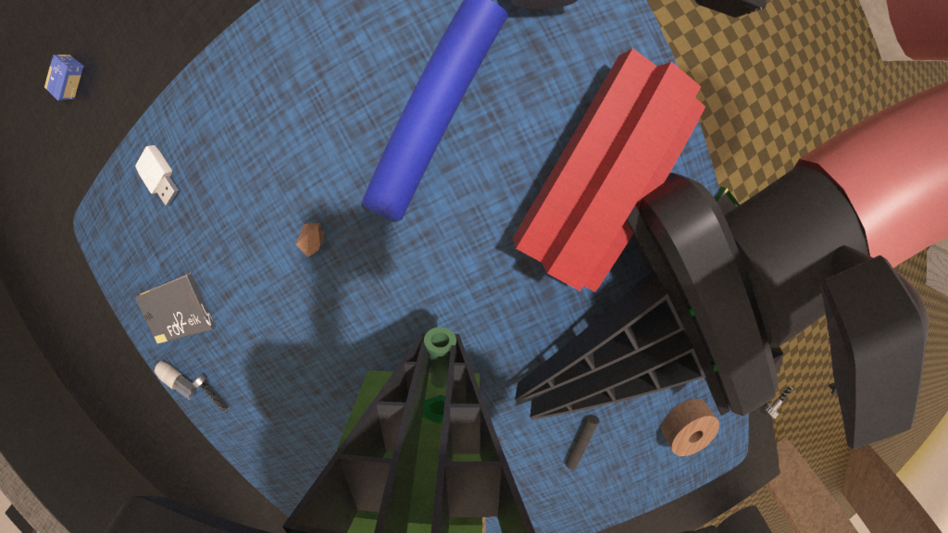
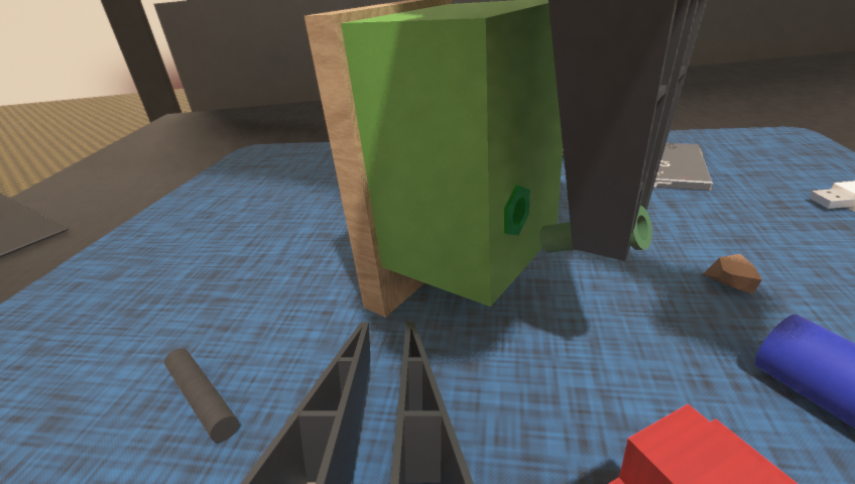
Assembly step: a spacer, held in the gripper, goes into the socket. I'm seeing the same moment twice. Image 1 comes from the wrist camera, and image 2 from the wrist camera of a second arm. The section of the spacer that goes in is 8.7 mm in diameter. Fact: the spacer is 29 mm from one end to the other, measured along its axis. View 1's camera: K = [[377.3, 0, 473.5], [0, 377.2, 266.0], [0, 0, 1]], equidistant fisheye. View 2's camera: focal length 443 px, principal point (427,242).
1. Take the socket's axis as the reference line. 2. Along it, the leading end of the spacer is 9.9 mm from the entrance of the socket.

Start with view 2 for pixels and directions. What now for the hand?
Tilt the spacer's back end 18° down in the image and 16° farther from the camera, pivoting on its leading end. Shift the spacer 6 mm up in the image and 4 mm closer to the camera. Then guide it straight in.

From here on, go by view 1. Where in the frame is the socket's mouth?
(440,407)

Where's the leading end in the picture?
(440,378)

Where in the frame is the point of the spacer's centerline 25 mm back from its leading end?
(440,346)

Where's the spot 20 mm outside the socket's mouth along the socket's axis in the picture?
(437,369)

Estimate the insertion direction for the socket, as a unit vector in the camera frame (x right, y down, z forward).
[0.00, 0.94, 0.34]

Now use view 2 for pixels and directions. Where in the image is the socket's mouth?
(519,211)

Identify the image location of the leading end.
(547,238)

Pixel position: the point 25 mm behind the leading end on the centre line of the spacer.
(627,229)

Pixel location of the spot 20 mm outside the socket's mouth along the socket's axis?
(582,225)

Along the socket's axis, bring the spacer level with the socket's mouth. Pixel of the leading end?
(518,231)

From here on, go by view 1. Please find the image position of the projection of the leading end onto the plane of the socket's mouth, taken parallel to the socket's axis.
(441,396)
